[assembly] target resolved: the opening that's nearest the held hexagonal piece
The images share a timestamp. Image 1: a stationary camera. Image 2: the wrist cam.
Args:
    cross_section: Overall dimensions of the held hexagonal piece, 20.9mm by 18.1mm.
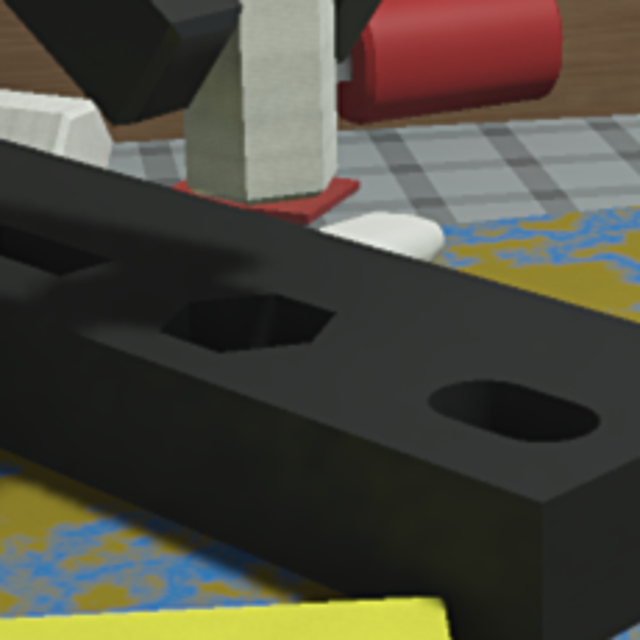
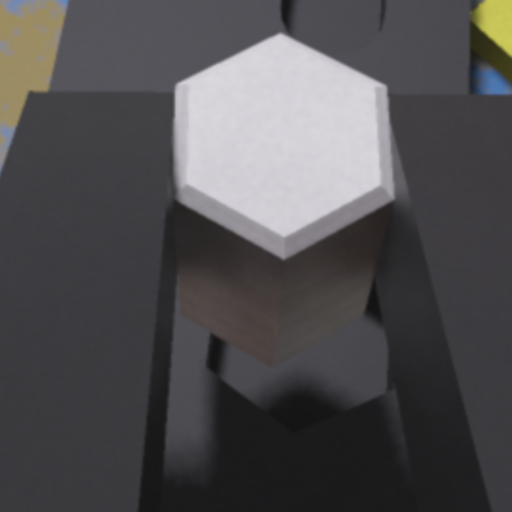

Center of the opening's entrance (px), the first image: x=248, y=322
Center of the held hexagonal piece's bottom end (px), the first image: x=263, y=186
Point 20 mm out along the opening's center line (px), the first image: x=242, y=178
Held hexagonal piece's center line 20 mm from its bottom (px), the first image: x=257, y=37
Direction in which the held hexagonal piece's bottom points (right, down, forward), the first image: [-0.01, 0.94, 0.33]
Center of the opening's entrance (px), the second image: x=304, y=324
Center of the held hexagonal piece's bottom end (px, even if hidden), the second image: x=270, y=269
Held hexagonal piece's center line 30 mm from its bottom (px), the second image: x=282, y=136
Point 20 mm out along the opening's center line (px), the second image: x=314, y=258
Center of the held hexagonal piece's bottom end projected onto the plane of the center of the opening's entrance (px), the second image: x=265, y=327
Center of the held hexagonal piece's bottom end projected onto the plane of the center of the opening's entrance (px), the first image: x=268, y=312
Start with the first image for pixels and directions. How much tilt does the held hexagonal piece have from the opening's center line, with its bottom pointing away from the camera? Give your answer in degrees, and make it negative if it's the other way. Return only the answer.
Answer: 0
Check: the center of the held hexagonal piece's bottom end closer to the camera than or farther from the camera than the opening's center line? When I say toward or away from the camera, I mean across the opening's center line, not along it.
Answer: Farther
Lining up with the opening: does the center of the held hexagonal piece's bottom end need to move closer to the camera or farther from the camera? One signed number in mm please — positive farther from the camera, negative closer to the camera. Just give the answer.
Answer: -3.5
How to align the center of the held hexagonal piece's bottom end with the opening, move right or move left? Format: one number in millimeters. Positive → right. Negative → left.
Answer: -2.7
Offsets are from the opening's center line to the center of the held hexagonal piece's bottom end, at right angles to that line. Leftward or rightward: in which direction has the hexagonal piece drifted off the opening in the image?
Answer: Rightward
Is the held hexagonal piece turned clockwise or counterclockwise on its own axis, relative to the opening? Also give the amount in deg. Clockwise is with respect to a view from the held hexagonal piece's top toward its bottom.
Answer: Counterclockwise, 6°
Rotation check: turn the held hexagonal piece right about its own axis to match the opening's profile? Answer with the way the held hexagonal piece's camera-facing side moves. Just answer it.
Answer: No
